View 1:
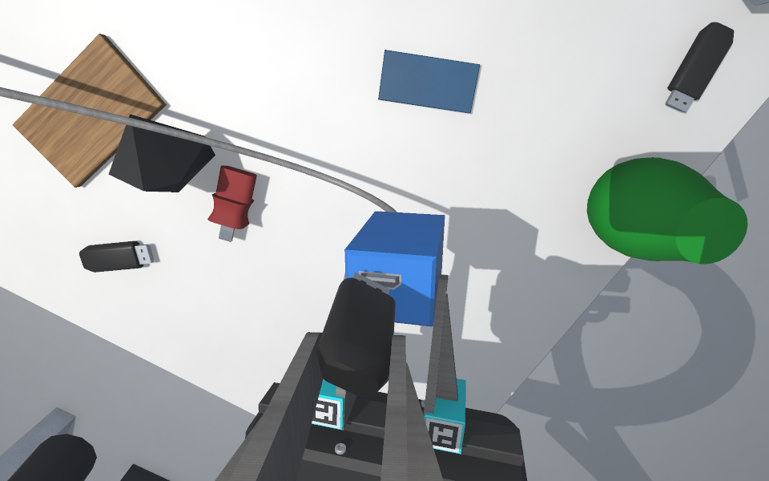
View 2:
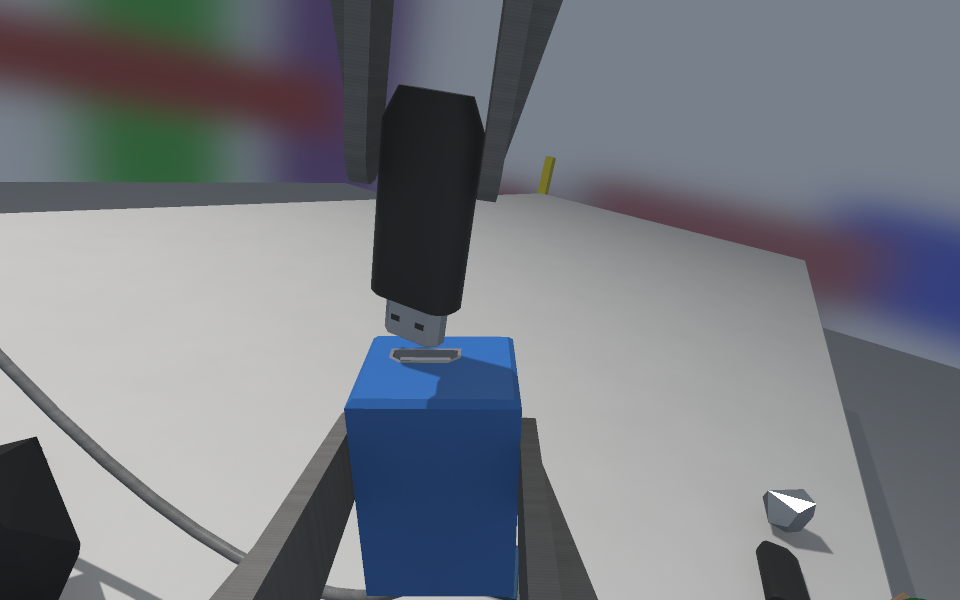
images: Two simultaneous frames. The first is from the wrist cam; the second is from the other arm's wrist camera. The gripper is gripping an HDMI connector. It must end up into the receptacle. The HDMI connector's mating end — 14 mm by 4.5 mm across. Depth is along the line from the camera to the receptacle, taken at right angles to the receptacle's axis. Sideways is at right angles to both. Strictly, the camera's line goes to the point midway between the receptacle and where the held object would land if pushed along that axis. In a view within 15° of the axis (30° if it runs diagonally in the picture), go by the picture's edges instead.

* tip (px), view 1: (369, 285)
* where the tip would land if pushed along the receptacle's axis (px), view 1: (372, 279)
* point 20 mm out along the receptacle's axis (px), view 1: (367, 307)
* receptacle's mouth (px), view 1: (380, 280)
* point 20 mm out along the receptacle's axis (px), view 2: (421, 271)
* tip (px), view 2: (411, 336)
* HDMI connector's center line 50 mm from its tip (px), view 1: (350, 379)
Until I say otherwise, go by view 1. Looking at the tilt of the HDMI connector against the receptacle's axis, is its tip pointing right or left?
left
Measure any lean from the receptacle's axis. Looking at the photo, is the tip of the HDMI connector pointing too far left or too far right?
It's pointing too far left.
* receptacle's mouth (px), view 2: (425, 355)
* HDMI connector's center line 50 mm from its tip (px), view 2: (436, 92)
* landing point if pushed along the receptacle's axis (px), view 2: (412, 355)
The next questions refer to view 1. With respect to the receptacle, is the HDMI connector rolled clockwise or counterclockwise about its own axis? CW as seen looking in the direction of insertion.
clockwise
